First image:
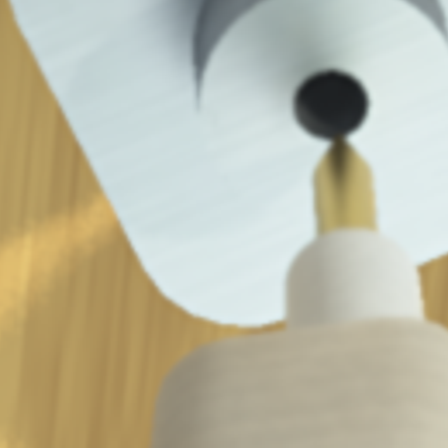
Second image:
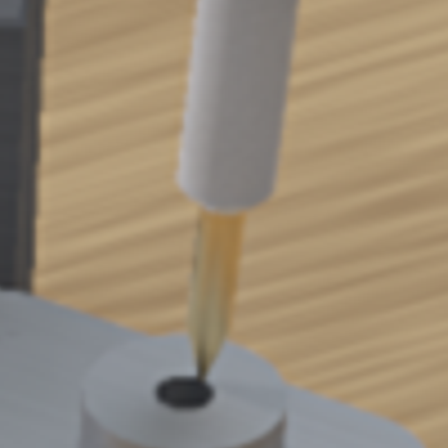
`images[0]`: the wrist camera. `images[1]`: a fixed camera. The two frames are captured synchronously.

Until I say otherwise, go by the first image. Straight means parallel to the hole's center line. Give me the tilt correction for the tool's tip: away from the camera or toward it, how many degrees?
Away from the camera, 2°

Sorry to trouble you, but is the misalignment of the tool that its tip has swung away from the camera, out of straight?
No

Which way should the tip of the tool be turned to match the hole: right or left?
Left

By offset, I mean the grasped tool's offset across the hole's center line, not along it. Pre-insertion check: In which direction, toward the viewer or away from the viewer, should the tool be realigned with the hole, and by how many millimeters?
Toward the viewer, 2.4 mm

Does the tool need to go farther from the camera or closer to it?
Closer to the camera, by 2.4 mm.

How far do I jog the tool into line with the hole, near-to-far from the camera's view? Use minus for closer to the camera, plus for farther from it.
-2.4 mm
